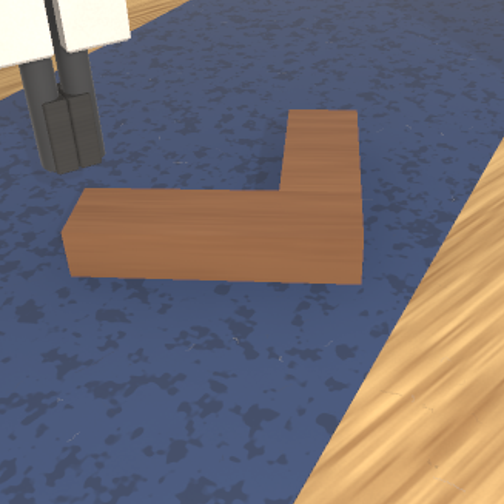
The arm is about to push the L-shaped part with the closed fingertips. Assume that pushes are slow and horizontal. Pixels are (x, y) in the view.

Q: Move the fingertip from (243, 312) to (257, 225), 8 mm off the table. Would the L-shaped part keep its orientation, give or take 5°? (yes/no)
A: yes
